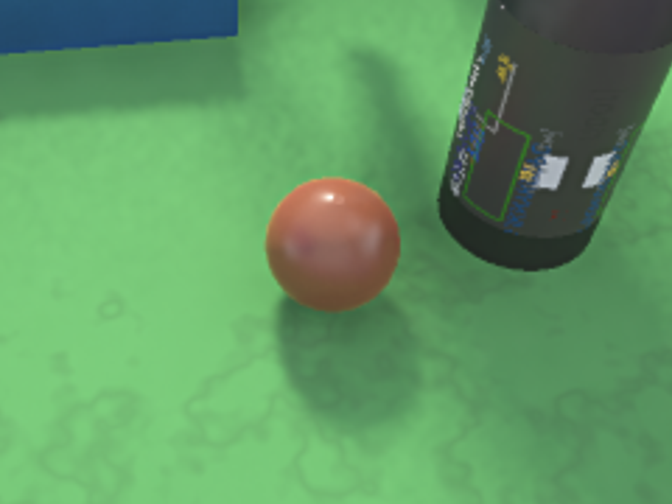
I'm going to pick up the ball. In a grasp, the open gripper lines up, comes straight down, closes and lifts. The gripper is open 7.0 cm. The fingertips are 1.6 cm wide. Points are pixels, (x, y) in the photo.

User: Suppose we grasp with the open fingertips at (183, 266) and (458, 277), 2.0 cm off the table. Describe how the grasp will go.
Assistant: It's held firmly, and lifts cleanly.
